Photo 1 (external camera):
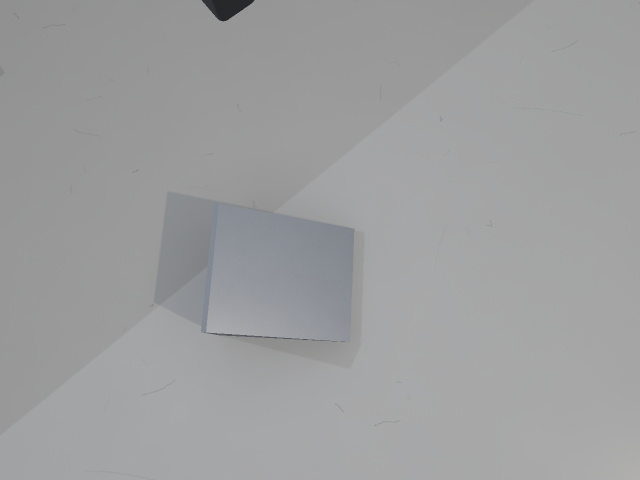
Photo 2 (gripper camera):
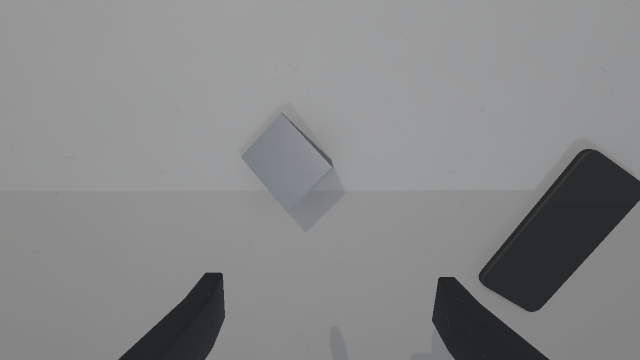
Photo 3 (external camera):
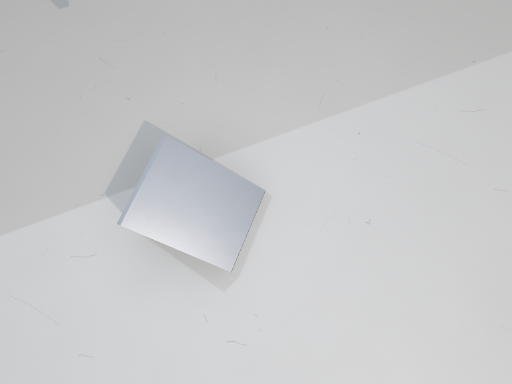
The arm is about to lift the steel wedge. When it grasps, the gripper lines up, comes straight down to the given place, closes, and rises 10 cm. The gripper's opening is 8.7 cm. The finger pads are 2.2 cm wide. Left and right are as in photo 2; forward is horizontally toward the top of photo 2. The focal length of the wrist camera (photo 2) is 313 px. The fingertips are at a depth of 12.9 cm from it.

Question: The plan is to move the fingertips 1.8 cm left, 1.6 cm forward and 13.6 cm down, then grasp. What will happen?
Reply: It slips out of the fingers as they lift.

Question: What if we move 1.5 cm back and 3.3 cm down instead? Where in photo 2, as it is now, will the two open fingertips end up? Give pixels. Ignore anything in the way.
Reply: (243, 281) and (408, 284)

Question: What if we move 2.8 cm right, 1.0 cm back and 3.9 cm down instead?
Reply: (296, 267) and (456, 270)

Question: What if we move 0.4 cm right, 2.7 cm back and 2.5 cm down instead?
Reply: (249, 311) and (418, 314)

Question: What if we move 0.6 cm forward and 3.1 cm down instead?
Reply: (239, 247) and (413, 251)

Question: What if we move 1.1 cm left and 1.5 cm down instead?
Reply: (208, 276) and (399, 279)

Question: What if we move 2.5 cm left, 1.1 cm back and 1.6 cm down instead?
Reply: (181, 297) and (368, 300)
